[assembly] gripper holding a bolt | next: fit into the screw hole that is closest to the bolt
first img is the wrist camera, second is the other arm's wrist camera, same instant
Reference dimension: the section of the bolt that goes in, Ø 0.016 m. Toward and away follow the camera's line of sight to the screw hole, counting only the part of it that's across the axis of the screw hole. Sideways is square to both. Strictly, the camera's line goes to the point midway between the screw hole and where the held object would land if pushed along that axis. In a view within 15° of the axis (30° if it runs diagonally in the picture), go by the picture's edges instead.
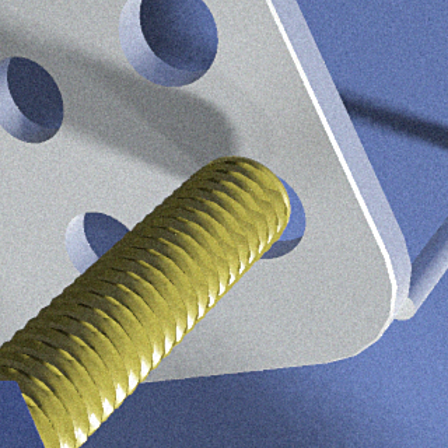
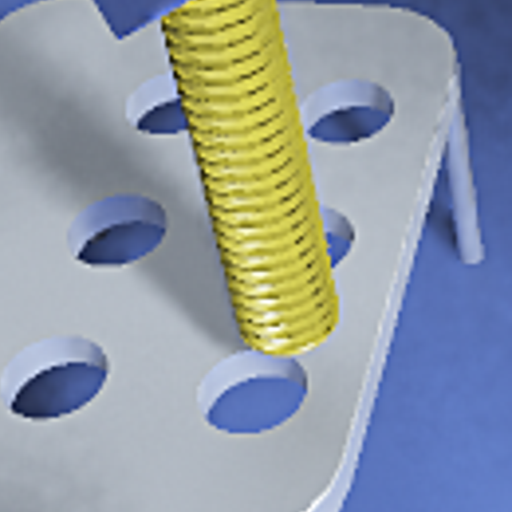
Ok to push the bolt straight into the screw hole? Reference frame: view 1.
Not yet. Shift the bolt 3 mm toward the bottom of the picture and 8 mm away from the viewer. Then slide it straight in.
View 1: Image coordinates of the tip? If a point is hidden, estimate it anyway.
(241, 200)
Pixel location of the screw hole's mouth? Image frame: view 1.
(253, 213)
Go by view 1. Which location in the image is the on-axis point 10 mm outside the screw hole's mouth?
(224, 242)
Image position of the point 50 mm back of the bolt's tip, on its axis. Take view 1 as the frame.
(59, 377)
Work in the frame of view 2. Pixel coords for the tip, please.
(289, 320)
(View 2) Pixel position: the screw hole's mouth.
(252, 390)
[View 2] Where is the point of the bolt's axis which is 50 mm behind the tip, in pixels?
(233, 74)
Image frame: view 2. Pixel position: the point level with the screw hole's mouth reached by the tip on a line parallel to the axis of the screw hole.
(300, 363)
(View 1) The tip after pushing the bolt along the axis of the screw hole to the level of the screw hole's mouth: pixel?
(271, 171)
